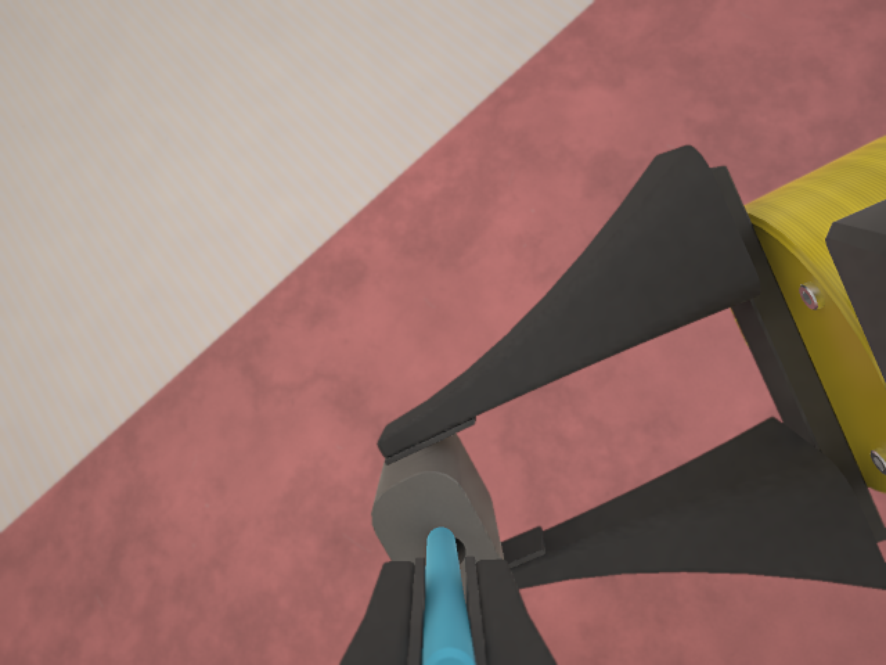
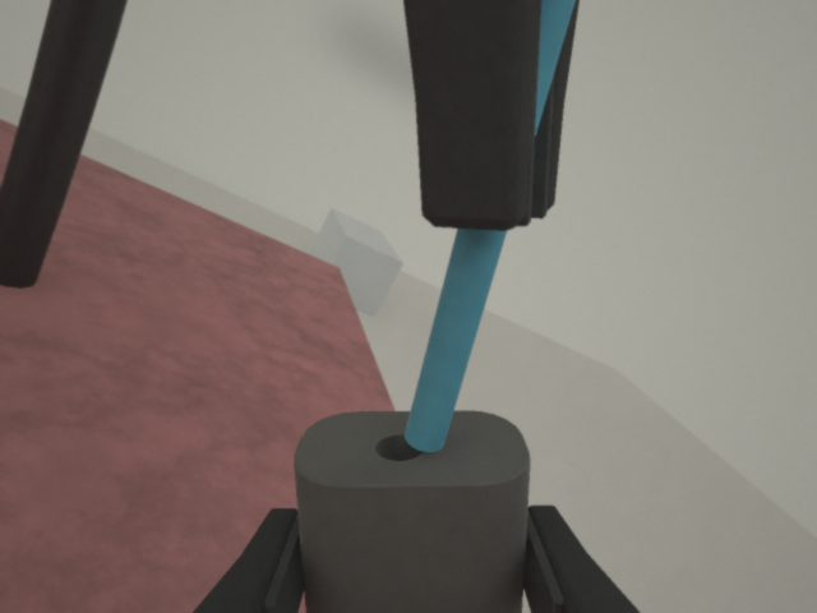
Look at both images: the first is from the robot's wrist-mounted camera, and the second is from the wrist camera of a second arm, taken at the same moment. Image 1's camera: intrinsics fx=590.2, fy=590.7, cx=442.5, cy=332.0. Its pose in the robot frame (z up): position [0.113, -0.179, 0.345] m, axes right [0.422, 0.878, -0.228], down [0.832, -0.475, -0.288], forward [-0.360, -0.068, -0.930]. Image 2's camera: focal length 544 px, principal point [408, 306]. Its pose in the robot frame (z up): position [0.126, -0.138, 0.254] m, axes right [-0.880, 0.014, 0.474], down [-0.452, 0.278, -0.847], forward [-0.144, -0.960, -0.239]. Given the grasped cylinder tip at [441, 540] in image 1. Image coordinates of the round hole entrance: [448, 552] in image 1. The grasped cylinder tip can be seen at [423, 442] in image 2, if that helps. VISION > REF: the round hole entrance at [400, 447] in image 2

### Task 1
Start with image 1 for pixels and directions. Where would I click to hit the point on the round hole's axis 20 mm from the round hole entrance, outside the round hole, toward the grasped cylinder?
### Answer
[450, 612]
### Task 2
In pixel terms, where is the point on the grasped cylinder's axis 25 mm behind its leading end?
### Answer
[443, 578]
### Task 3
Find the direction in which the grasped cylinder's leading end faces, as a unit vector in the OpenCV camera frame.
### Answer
[-0.02, 0.11, 0.99]
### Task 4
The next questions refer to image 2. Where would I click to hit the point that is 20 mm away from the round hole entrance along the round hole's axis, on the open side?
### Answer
[397, 313]
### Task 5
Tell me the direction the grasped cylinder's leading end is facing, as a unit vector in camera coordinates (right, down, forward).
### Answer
[-0.21, 0.89, 0.40]
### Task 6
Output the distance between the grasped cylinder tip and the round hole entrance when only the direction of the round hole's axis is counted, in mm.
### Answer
0.7 mm
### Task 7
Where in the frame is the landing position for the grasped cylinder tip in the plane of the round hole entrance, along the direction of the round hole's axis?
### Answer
[423, 446]
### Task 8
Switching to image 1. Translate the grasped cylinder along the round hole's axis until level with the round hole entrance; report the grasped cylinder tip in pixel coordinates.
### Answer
[441, 539]
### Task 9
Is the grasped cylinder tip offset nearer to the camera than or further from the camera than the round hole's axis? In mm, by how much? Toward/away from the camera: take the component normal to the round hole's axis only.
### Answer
Nearer, 2.9 mm
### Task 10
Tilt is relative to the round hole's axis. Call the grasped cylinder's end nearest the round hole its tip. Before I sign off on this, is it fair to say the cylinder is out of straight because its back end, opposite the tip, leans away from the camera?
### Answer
No
